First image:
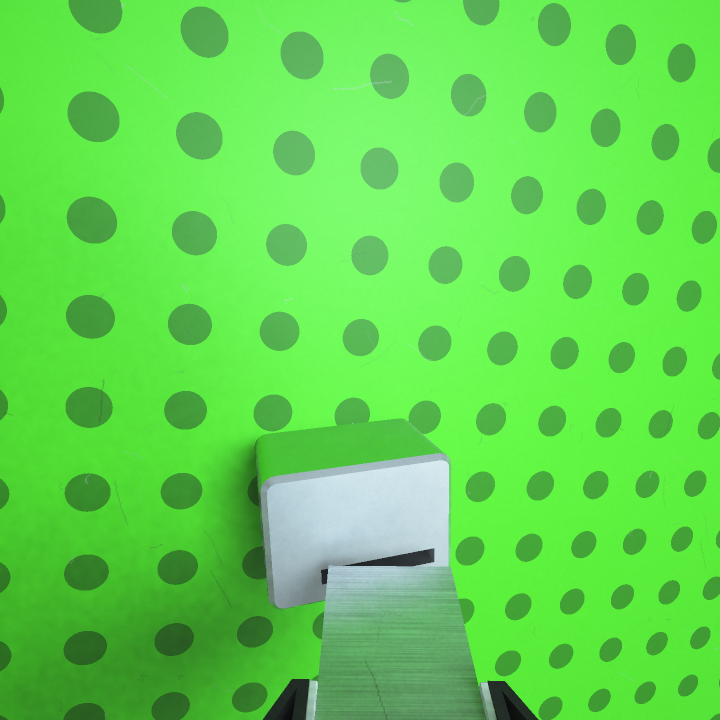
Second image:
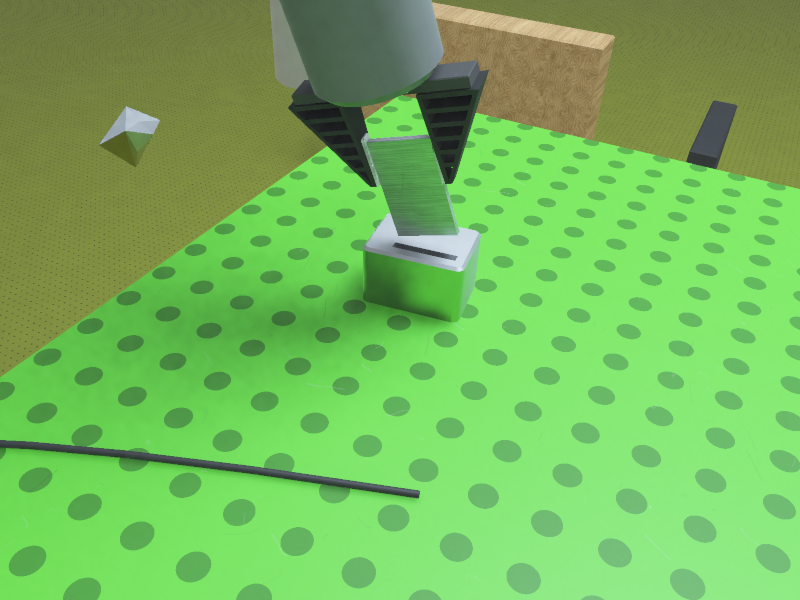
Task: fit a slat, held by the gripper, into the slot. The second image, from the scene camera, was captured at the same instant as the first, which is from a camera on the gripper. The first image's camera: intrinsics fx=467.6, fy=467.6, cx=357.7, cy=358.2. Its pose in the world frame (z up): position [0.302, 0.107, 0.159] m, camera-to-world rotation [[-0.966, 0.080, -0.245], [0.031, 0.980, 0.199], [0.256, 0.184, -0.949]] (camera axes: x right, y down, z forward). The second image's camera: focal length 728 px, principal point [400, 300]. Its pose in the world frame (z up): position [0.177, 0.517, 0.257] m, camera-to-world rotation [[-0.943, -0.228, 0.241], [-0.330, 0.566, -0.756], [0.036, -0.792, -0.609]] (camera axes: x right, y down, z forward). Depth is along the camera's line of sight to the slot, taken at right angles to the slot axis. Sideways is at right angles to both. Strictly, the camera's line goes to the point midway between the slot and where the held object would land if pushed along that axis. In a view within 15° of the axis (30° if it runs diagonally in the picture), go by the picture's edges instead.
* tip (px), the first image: [389, 570]
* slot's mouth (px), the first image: [379, 565]
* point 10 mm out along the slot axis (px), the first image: [390, 587]
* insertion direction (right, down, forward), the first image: [-0.26, -0.18, 0.95]
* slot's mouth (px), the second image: [424, 251]
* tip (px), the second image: [428, 233]
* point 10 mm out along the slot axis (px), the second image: [425, 235]
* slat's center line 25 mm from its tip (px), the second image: [416, 196]
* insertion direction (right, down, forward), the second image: [-0.04, 0.79, 0.61]
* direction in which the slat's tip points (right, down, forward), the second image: [0.27, 0.73, 0.63]
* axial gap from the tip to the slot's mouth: 8.8 mm
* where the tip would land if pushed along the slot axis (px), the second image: [427, 247]
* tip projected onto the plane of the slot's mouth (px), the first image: [380, 552]
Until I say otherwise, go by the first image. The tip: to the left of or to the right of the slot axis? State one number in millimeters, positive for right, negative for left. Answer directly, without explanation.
1.9
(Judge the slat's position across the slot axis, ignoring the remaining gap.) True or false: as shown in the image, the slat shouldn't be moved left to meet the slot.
False
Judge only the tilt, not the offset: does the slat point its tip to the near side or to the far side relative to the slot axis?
near side
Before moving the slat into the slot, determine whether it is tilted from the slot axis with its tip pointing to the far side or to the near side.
near side
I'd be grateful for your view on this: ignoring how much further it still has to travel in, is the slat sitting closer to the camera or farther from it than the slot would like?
closer
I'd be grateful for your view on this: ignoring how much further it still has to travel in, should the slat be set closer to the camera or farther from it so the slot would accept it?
farther
